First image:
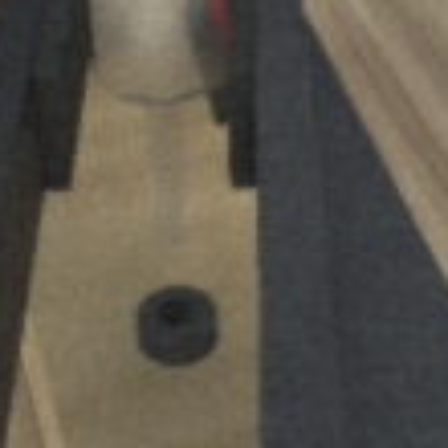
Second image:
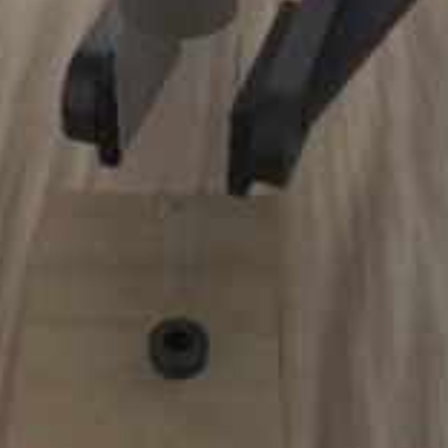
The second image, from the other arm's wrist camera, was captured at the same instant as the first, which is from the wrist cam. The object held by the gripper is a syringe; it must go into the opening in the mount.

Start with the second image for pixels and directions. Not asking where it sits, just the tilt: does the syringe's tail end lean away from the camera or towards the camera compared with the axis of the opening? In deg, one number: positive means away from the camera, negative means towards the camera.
0
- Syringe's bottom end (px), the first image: (172, 237)
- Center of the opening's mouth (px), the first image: (176, 311)
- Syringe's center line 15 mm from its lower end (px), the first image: (165, 130)
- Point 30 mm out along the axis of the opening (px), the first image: (164, 100)
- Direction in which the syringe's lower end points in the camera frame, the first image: [0.01, 0.83, 0.56]
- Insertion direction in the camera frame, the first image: [0.01, 0.83, 0.56]
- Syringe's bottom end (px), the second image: (178, 293)
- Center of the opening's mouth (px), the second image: (178, 340)
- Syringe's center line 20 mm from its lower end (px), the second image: (178, 194)
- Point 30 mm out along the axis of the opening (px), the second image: (177, 202)
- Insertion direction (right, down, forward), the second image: [-0.03, 0.69, 0.73]
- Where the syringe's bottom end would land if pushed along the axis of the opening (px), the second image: (178, 339)
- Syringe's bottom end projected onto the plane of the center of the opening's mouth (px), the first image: (176, 311)
